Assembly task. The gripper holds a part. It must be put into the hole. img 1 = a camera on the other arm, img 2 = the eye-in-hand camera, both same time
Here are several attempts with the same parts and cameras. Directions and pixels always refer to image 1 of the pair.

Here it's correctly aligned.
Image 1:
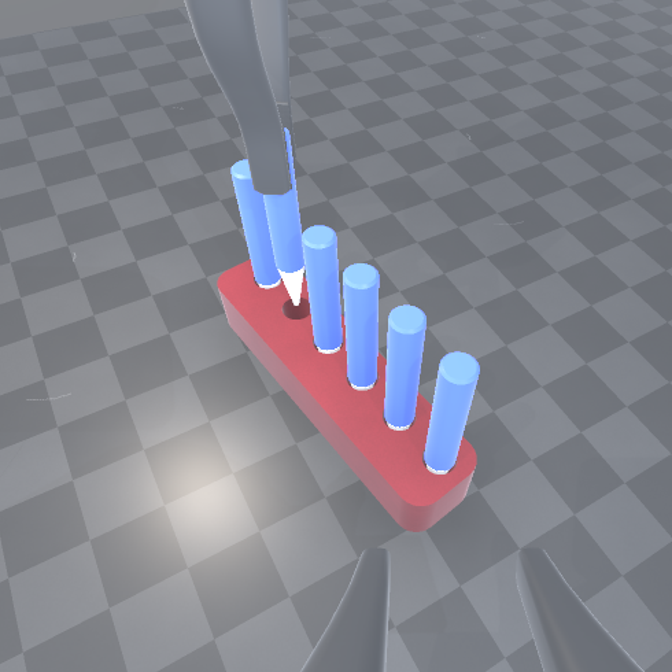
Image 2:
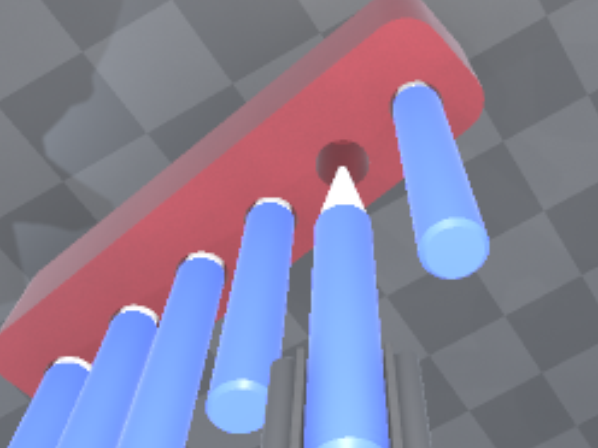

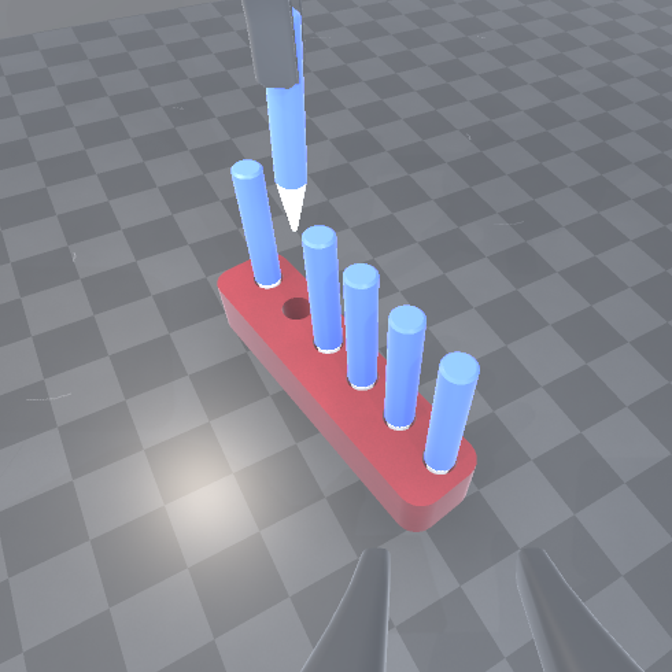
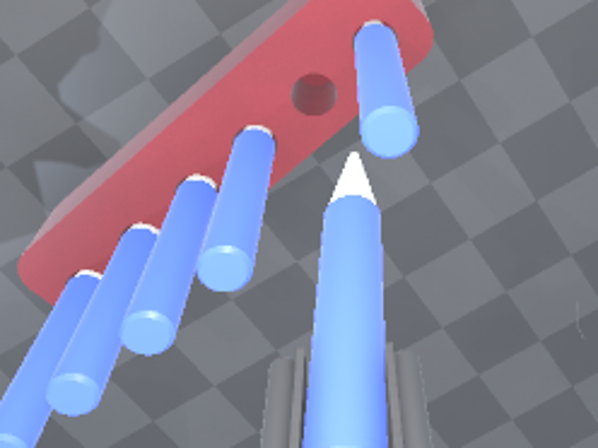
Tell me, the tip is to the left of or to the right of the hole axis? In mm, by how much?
Right, 4 mm

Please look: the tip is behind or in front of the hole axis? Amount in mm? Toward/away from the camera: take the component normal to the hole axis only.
Behind, 10 mm

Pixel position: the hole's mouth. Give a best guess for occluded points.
(297, 308)

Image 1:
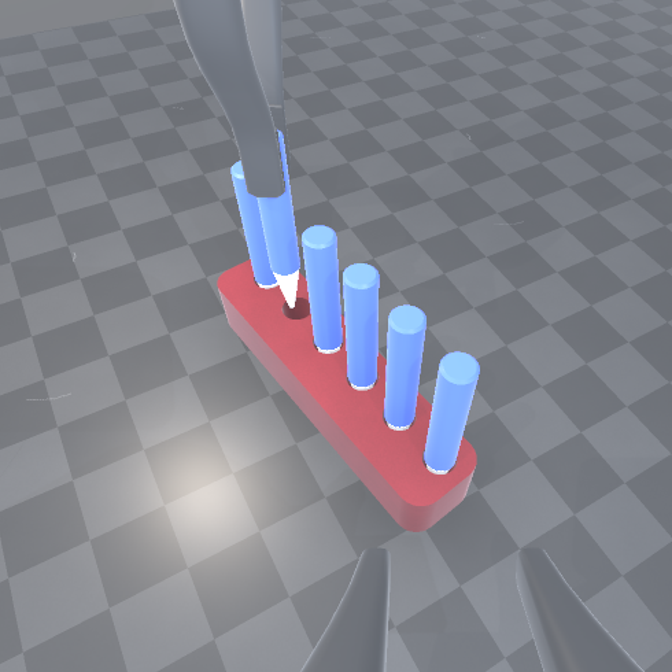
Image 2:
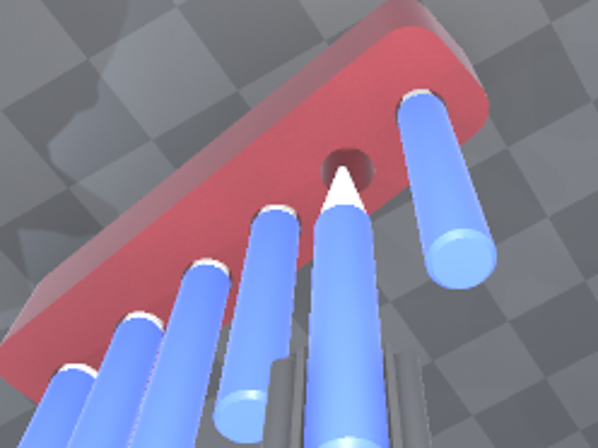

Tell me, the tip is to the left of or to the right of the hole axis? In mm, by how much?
Left, 2 mm

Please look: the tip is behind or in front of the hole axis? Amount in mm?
In front, 1 mm

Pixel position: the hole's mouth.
(297, 308)
